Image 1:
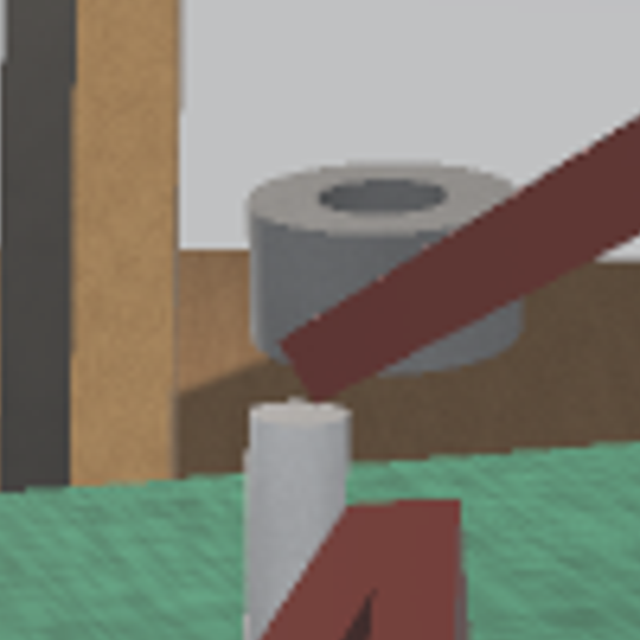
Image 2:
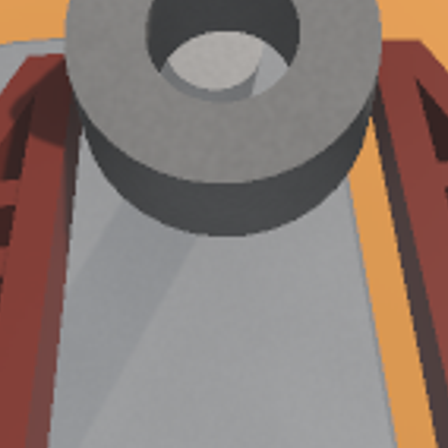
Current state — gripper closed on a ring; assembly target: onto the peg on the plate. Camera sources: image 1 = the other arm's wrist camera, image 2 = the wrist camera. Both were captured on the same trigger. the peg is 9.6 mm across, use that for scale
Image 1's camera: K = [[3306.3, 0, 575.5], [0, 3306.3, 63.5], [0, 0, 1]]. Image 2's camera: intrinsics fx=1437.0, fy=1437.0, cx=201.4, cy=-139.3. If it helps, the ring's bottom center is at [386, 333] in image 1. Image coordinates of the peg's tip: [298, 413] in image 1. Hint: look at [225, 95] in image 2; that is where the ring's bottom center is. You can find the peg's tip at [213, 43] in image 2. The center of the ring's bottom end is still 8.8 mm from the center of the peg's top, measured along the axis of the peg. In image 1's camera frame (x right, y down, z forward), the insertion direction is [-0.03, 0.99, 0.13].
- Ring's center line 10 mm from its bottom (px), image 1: [384, 232]
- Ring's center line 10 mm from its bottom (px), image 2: [223, 47]
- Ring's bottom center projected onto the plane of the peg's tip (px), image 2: [217, 132]
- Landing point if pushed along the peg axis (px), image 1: [384, 424]
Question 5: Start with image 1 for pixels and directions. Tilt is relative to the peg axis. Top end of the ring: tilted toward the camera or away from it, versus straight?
Toward
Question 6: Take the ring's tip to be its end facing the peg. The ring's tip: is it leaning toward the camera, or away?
away
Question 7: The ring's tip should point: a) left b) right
a
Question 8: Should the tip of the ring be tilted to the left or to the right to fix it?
The tip should be tilted to the left.
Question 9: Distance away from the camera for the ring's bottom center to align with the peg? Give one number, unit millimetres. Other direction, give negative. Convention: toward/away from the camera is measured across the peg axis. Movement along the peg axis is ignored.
+3.9
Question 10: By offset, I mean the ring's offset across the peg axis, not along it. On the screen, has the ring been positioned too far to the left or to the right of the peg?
It has been positioned too far to the right.
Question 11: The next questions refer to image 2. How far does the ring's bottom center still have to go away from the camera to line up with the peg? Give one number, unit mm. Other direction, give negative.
+8.8
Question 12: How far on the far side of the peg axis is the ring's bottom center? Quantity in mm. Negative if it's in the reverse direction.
-8.8
